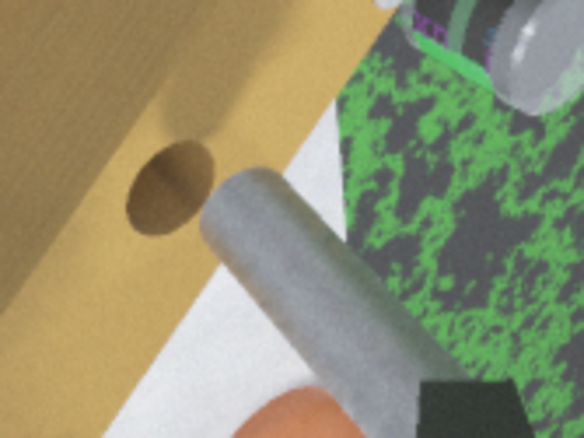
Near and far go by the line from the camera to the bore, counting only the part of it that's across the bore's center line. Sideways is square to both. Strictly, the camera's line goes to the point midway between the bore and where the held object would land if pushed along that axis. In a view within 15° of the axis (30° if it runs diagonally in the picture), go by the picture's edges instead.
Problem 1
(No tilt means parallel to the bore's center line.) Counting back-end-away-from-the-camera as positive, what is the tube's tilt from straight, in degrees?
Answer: -3 degrees

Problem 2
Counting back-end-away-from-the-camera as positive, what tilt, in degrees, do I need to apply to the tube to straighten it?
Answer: 3 degrees

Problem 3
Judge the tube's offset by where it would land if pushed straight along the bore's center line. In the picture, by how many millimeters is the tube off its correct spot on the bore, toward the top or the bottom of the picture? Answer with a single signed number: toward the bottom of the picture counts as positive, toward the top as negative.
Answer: -3.7 mm

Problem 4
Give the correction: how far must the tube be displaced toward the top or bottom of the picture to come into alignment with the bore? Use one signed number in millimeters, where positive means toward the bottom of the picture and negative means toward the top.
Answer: +3.7 mm

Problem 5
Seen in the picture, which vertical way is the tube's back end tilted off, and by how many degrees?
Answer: Down, 8°

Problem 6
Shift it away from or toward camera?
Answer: Away

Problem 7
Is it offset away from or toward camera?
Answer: Toward

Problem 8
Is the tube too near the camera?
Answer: Yes
